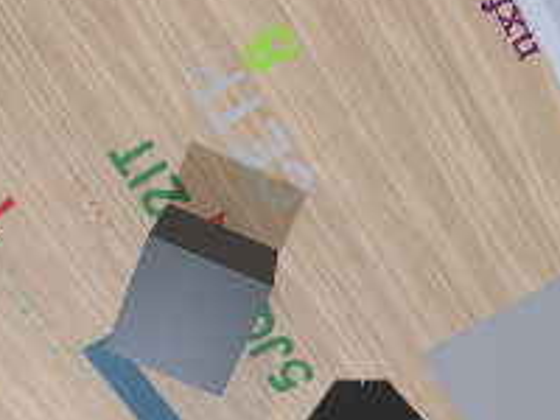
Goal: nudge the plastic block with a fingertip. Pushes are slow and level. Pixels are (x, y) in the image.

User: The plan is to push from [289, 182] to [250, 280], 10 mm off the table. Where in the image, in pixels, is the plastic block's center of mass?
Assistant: [193, 299]

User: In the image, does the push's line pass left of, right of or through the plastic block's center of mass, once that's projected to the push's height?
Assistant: Right of it

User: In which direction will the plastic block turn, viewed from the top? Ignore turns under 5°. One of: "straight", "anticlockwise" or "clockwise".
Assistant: clockwise
